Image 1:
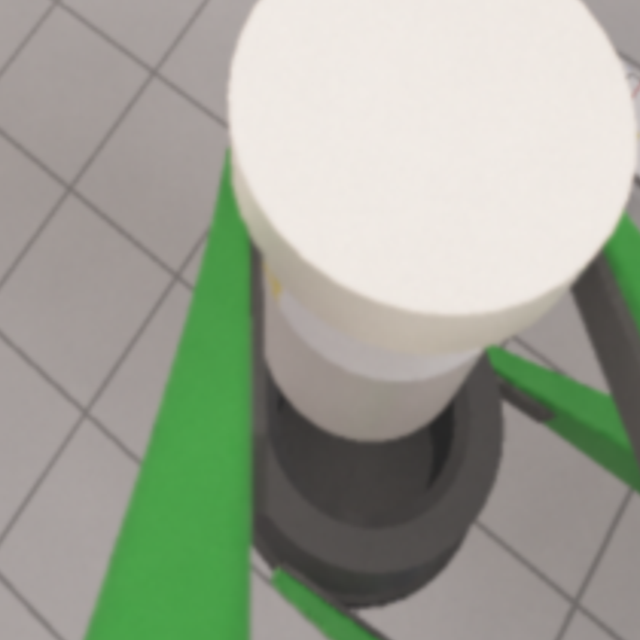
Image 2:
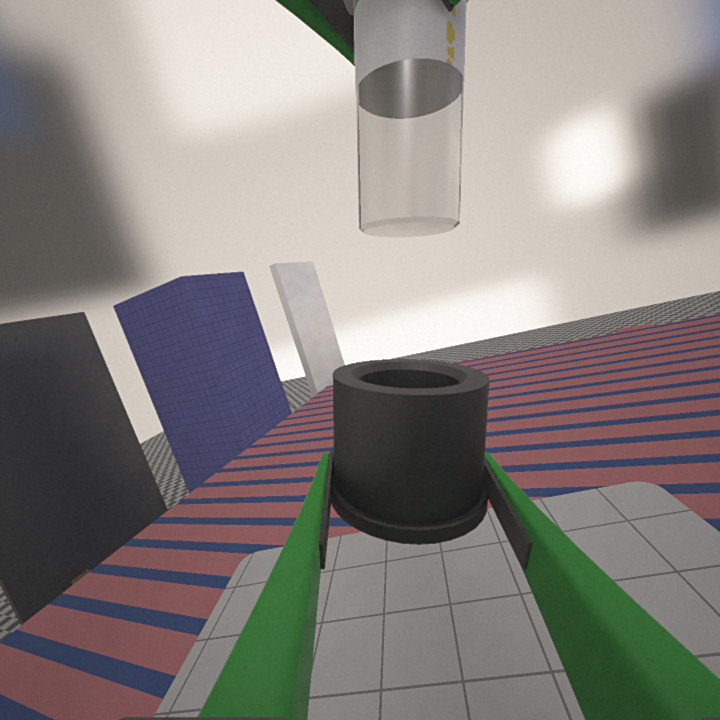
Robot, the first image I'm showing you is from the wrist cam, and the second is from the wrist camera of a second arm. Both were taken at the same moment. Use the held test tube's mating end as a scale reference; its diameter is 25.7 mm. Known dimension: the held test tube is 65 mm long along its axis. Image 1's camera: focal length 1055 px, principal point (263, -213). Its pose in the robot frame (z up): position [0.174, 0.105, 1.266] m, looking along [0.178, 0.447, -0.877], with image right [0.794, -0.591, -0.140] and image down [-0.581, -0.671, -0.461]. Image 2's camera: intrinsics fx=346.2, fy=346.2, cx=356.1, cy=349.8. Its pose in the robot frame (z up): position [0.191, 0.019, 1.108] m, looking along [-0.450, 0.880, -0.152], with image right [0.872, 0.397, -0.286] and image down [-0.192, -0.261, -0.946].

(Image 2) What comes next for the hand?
Move the held test tube 1.0 mm right and 3.4 mm towards the camera. Then guide it straight in.
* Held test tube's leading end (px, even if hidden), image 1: (364, 321)
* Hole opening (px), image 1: (367, 404)
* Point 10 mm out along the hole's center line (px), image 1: (372, 387)
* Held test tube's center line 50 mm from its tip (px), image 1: (408, 169)
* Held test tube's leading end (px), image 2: (408, 230)
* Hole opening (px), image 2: (408, 372)
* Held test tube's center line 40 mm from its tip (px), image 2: (408, 55)
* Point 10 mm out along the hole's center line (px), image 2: (409, 335)
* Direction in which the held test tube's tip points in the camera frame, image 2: [0.02, 0.98, 0.18]
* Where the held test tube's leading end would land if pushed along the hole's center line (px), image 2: (405, 370)
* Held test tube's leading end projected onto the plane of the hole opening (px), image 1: (344, 394)
